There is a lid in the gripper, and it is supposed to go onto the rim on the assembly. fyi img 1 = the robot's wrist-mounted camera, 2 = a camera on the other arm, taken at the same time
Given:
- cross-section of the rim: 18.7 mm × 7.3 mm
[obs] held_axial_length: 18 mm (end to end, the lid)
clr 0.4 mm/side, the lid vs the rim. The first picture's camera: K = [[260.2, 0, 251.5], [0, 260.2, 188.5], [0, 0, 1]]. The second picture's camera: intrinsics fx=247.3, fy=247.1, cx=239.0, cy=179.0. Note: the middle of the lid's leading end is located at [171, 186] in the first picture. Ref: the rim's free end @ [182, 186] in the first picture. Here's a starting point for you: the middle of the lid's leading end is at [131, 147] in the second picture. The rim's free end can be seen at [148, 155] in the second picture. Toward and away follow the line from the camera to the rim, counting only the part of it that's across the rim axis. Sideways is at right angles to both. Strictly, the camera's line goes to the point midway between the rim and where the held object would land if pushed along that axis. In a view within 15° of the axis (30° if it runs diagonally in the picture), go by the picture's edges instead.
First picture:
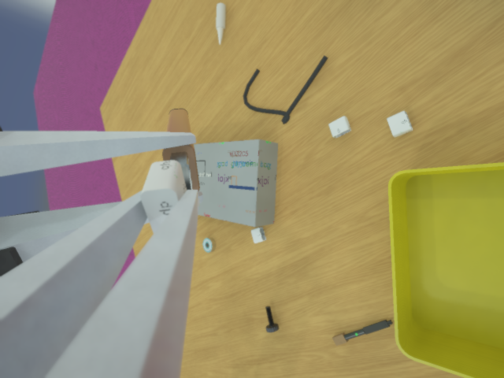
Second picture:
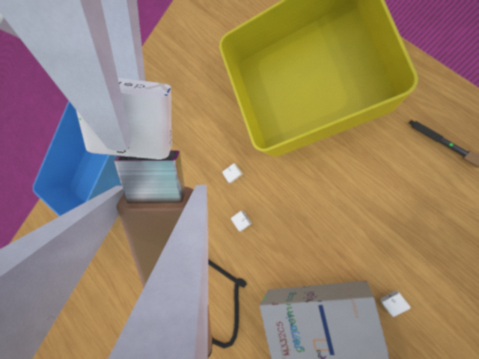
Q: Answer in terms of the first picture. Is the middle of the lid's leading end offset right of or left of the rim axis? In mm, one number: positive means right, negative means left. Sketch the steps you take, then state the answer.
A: Leading end at [171, 186], rim at [182, 186]
Gap along the axis ≈ 4.5 mm
Pushed straight on, it lands at [171, 181]
Its miss has a component of 10.7 px left
Scale that way ≈ 2.68 px/mm
Offset = 10.7 / 2.68 = 4.0 mm
Answer: -4.0
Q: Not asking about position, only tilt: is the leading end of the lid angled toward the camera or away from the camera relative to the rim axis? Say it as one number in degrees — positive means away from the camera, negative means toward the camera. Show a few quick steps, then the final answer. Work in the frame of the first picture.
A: If it were straight, the lid would be seen about 24° from end-on
It's seen about 35° from end-on
Its tail end leans 35 - 24 = 11° away from the camera, so its leading end points toward the camera
Answer: -11
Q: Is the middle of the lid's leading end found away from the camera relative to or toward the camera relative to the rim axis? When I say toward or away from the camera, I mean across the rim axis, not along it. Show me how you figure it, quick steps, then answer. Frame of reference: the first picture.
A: The first picture: leading end at [171, 186], rim at [182, 186]
The second picture: leading end at [131, 147], rim at [148, 155]
Let g be the gap along the axis, d the offset away from the first picture's camera, and s the offset to the right in the first picture
s ≈ -4.0 mm
In the first picture it looks -0.3 mm out along the axis: 0.41 g + 0.91 d + 0.04 s = -0.3
In the second picture it looks 3.2 mm out along the axis: 0.91 g - 0.21 d + 0.35 s = 3.2
Solving: g = 4.5 mm, d = -2.2 mm
Answer: Toward
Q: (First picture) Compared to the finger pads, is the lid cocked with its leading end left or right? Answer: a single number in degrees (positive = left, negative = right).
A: 8
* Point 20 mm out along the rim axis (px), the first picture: [183, 212]
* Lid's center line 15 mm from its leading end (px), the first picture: [166, 212]
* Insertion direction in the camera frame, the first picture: [-0.25, -0.42, 0.87]
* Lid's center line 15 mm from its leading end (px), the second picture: [125, 95]
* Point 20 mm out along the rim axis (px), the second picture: [133, 88]
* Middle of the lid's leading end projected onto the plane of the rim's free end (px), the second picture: [134, 161]
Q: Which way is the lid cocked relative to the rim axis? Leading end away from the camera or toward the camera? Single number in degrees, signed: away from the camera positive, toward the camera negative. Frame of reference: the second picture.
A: 9
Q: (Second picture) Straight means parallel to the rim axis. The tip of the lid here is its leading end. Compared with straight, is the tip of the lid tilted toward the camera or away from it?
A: The tip is tilted 9° away from the camera.
